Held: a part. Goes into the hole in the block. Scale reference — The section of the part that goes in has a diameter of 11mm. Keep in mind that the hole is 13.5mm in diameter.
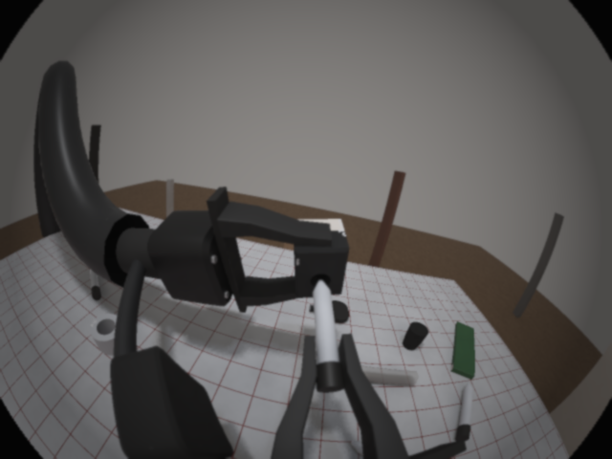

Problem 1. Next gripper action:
It's lined up and straight, so push it straight in.
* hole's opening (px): (320, 280)
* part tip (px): (320, 281)
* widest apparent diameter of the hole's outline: 20 px
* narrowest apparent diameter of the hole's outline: 14 px
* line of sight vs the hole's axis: 47 deg
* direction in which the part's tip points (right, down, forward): [-0.02, -0.55, 0.83]

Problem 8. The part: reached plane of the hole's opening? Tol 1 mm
yes
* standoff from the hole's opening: 0 mm
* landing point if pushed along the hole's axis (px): (320, 280)
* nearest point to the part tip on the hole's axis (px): (320, 281)
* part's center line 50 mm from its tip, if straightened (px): (327, 350)
